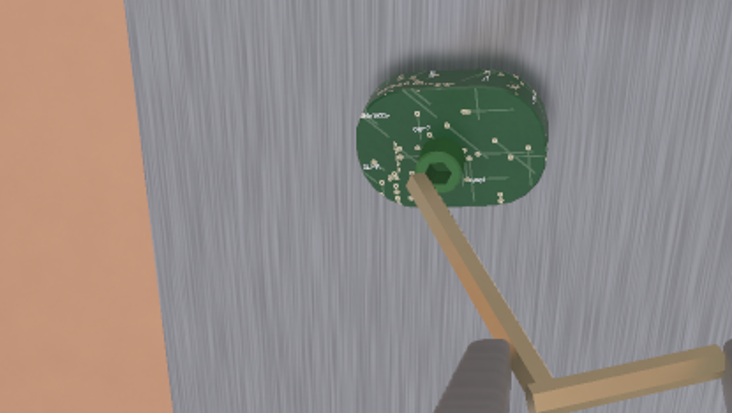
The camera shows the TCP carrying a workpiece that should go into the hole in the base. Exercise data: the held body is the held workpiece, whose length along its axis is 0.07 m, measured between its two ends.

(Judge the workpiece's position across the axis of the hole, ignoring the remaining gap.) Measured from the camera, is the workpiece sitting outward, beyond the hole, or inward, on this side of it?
Inward

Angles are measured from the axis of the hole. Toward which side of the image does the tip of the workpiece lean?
Left

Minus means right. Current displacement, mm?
3 mm

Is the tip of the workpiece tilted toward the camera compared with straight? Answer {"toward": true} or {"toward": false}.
{"toward": false}

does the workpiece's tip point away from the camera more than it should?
yes

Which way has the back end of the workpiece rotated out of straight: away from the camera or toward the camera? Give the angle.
Toward the camera, 9°
